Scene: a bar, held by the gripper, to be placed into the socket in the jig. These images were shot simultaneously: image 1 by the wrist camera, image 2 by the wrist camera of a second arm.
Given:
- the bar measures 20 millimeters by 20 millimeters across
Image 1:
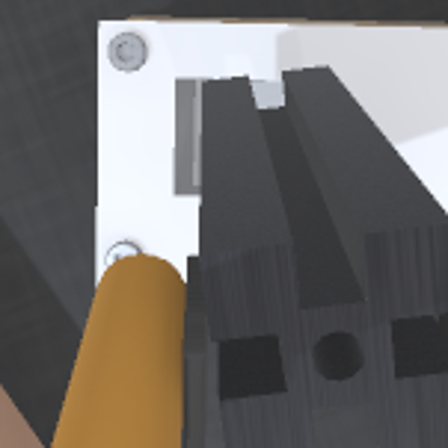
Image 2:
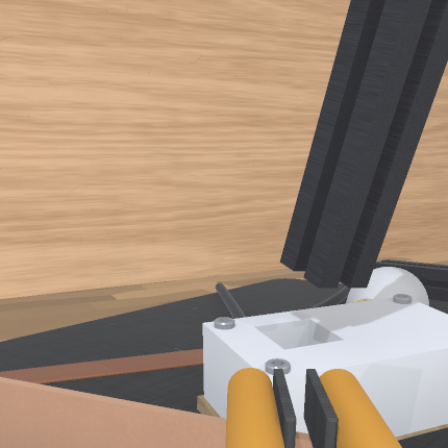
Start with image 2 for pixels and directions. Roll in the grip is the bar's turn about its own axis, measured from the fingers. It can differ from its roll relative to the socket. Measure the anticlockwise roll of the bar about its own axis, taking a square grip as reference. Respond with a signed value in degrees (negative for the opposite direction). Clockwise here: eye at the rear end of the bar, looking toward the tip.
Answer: 8
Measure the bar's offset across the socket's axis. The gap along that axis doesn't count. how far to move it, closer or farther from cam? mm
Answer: closer, 6 mm
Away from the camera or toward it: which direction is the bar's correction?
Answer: Toward the camera.
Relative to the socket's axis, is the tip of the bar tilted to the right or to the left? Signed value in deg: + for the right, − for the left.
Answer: -13
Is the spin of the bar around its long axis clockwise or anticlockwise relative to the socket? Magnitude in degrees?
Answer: anticlockwise, 8°
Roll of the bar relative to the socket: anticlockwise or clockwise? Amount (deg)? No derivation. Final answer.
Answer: anticlockwise, 8°
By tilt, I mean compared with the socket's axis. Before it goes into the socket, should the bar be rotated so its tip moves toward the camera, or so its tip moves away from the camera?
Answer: It should be rotated so its tip moves toward the camera.
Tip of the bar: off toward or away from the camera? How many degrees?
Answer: Away, 2°
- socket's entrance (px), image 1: (232, 139)
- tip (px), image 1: (272, 135)
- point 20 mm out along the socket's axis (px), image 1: (214, 144)
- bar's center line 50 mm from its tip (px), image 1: (296, 217)
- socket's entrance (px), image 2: (297, 333)
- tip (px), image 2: (322, 275)
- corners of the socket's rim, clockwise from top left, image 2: (253, 326), (309, 318), (344, 339), (284, 349)
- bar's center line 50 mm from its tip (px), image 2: (377, 101)
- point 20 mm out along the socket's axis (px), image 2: (301, 270)
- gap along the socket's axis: 17 mm
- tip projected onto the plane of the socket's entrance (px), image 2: (319, 327)
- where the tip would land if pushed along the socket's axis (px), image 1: (282, 131)
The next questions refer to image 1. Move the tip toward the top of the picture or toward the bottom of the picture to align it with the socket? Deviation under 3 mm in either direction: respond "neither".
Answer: neither
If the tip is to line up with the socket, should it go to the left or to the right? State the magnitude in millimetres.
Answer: left, 9 mm
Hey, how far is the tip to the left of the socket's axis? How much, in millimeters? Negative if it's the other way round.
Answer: -9
